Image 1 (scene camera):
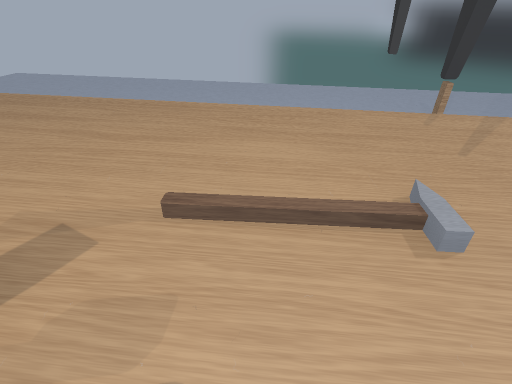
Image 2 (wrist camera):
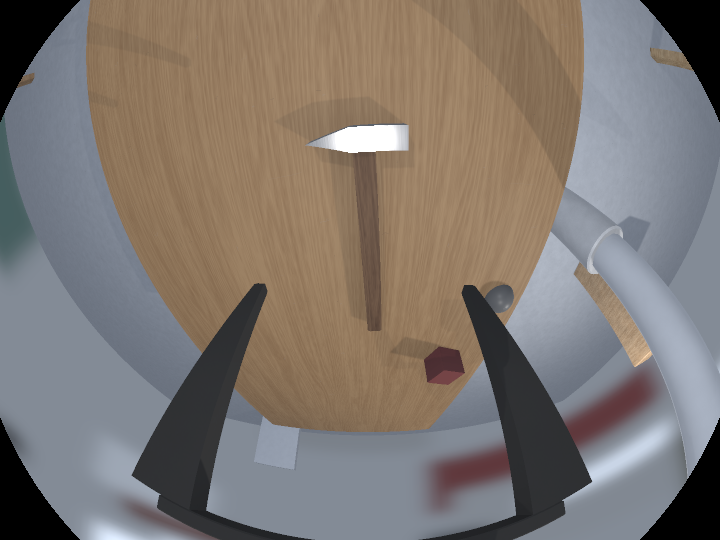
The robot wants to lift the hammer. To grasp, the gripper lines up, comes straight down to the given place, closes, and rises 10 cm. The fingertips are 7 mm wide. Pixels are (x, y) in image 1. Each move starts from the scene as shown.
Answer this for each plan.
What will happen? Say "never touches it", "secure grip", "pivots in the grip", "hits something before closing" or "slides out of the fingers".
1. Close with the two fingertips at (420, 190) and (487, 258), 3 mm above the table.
never touches it
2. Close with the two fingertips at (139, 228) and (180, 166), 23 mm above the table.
never touches it
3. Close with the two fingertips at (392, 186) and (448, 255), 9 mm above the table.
secure grip
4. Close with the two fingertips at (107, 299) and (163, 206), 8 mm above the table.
hits something before closing
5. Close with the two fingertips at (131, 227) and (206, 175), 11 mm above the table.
pivots in the grip
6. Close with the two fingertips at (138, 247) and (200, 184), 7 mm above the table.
pivots in the grip
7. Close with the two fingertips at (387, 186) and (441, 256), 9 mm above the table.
secure grip
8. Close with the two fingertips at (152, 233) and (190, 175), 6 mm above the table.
pivots in the grip
